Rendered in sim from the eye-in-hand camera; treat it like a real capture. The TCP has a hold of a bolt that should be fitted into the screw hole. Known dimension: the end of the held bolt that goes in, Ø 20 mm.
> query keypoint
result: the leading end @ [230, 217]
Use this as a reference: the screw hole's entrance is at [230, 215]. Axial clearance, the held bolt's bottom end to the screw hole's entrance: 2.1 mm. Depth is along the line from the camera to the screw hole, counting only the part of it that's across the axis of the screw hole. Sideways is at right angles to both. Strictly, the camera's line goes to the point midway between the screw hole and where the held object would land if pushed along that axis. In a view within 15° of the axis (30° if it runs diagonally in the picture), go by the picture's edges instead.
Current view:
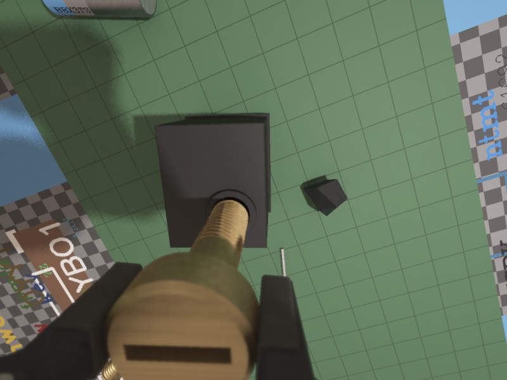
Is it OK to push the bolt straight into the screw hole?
Yes. It's lined up and straight, so slide it straight in.

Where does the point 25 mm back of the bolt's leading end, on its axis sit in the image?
[221, 238]

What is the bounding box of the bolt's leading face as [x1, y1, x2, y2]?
[213, 200, 247, 232]

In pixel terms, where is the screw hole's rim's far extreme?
[224, 231]

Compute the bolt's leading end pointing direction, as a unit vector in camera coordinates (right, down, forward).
[0.07, -0.29, 0.95]

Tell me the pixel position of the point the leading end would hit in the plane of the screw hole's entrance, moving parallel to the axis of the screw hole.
[230, 215]

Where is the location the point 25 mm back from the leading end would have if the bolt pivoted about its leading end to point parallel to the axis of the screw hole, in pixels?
[221, 238]
